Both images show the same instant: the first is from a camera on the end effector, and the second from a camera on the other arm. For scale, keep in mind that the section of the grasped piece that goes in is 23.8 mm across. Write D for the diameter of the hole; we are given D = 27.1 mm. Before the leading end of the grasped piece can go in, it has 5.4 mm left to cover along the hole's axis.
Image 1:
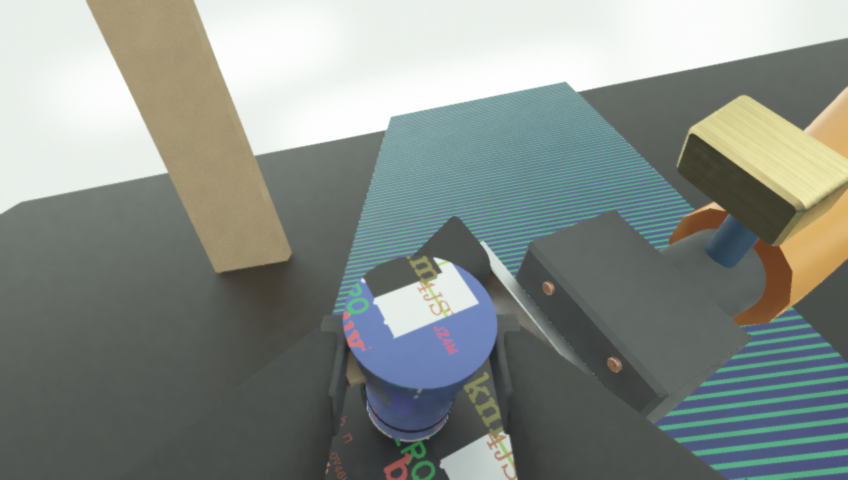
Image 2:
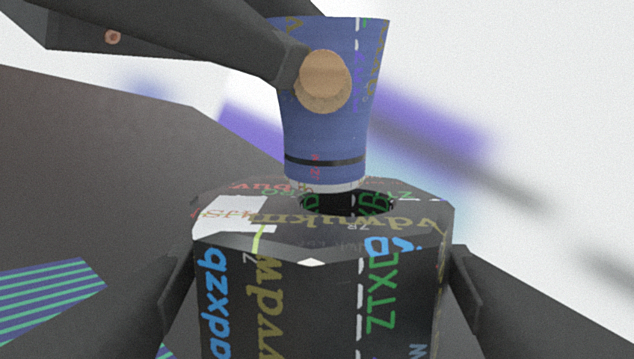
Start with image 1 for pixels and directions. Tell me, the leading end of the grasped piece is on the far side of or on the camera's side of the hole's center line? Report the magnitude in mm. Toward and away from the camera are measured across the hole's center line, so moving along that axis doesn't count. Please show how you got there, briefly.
Image 1: tip at (409, 400), hole at (409, 383)
Image 2: tip at (324, 179), hole at (346, 200)
Let g be the gap along the axis, d the offset away from image 1's camera, and s the offset to the right in image 1
s ≈ -0.3 mm
In image 1 it looks -4.5 mm out along the axis: 0.39 g + 0.92 d = -4.5
In image 2 it looks 6.0 mm out along the axis: 0.96 g - 0.11 d - 0.27 s = 6.0
Solving: g = 5.3 mm, d = -7.2 mm
=> Camera's side, 7.2 mm

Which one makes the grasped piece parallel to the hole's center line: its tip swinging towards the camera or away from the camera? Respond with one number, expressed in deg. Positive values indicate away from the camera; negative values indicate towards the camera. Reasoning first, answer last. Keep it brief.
If it were straight, the grasped piece would be seen about 21° from end-on
It's seen about 24° from end-on
Its back end leans 24 - 21 = 3° away from the camera, so its tip points towards the camera
=> 3

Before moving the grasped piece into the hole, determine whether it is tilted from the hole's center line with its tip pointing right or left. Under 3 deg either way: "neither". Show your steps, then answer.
Tip at (409, 400)
30 mm back along its center line: (416, 347)
If it were straight, that would be at (406, 351)
The difference has a component of 10.1 px right
At about 4.24 px/mm, that's 10.1 / 4.24 = 2.4 mm
Its back end leans asin(2.4 / 30) = 5° that way, so its tip points left
=> Left
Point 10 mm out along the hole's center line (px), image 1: (408, 368)
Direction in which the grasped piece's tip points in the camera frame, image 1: [-0.09, 0.66, 0.75]
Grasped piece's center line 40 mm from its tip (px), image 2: (325, 36)
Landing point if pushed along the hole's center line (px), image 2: (324, 197)
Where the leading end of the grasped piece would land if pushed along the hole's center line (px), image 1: (409, 407)
